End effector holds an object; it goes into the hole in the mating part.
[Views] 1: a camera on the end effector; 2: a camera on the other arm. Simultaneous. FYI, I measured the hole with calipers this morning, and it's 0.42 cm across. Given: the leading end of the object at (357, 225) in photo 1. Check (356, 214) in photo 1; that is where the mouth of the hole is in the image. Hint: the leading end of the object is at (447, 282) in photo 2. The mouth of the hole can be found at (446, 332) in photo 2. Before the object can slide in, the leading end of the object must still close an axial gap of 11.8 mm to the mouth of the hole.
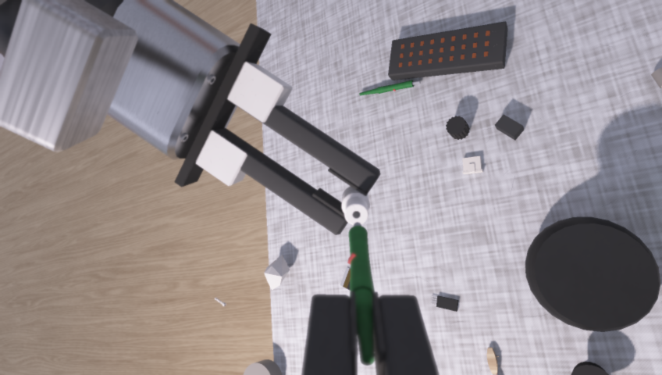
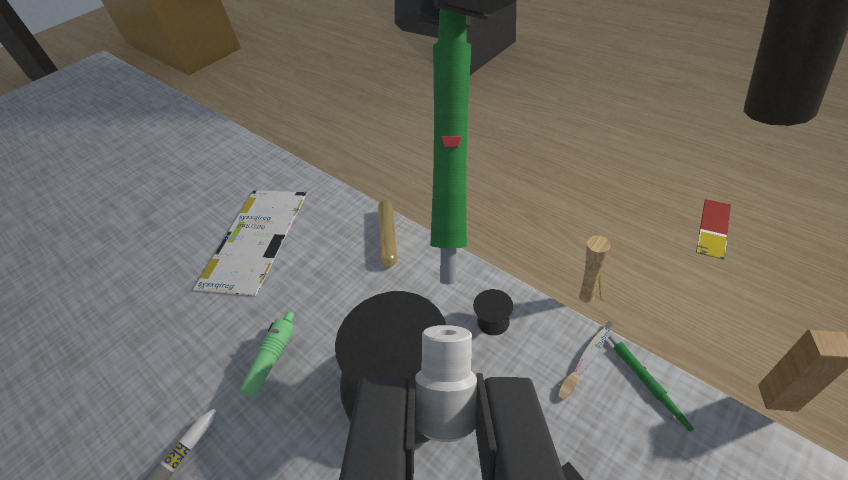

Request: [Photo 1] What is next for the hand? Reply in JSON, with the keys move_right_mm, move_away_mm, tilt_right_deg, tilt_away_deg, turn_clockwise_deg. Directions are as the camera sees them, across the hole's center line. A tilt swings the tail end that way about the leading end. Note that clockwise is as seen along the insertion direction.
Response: {"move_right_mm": 0.0, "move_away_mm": 0.0, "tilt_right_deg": 0, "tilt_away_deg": 0, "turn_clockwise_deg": 0}
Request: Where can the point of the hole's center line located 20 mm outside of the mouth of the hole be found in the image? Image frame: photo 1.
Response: (358, 233)
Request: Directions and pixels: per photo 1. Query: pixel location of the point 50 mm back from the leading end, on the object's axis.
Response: (362, 290)
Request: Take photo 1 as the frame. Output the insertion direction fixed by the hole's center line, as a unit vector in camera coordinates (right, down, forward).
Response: [0.02, -0.33, 0.94]
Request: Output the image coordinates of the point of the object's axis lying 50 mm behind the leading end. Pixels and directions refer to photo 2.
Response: (451, 61)
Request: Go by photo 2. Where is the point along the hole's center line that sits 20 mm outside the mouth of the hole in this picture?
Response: (448, 248)
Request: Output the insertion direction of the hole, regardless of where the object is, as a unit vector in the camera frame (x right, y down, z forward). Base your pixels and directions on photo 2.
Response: [-0.01, 0.99, 0.10]
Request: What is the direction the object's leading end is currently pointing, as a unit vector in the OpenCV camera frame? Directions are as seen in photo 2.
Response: [-0.01, 0.99, 0.10]
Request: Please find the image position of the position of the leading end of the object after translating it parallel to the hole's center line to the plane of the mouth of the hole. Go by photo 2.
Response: (446, 332)
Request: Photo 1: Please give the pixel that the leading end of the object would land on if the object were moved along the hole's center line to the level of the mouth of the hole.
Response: (356, 214)
